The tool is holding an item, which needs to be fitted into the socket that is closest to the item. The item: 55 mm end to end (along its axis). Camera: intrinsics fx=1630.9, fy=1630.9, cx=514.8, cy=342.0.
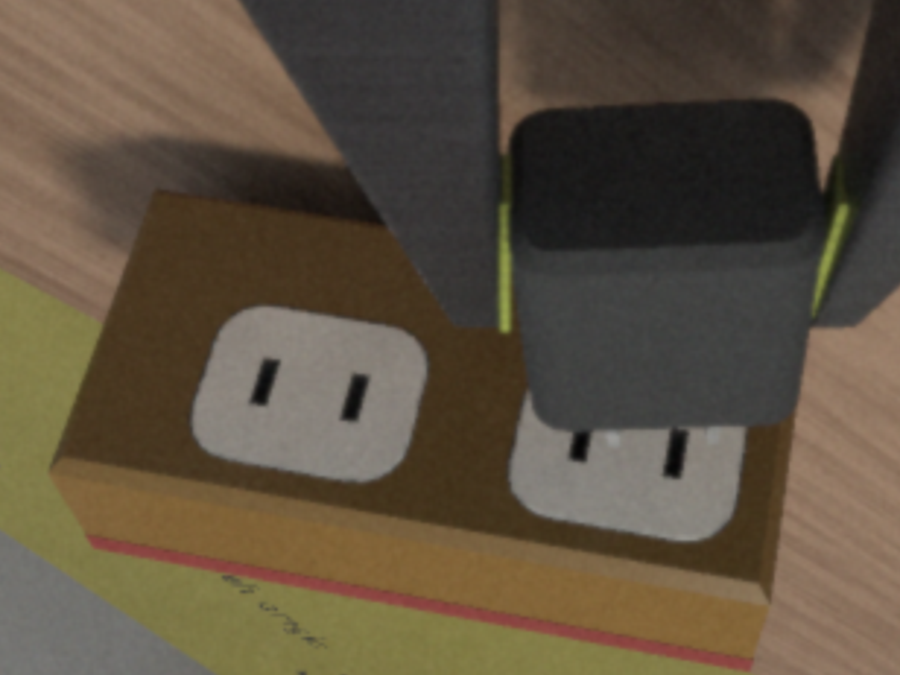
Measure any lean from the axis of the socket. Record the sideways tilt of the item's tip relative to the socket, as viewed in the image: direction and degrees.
Right, 3°
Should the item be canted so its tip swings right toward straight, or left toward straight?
Left
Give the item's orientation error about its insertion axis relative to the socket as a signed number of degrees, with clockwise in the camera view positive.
-12°
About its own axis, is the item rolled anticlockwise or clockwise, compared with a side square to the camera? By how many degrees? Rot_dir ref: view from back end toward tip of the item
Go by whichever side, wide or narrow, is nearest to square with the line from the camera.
anticlockwise, 3 degrees
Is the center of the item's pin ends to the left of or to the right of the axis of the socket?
right
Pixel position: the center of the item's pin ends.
(661, 424)
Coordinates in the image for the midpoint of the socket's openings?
(628, 445)
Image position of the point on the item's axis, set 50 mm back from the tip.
(662, 204)
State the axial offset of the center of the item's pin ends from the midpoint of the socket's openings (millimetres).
6.9 mm
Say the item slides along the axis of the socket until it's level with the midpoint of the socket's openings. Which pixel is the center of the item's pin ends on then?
(658, 448)
